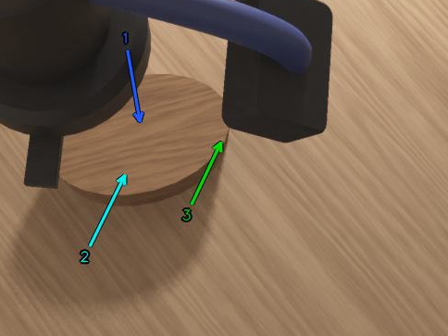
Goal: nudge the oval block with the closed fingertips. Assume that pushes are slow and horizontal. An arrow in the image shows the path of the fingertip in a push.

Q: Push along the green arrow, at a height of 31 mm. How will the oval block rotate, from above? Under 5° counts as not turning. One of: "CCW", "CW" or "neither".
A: CCW

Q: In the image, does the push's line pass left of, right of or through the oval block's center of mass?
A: Right of it

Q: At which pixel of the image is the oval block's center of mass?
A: (141, 141)

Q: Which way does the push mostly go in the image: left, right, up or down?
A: up
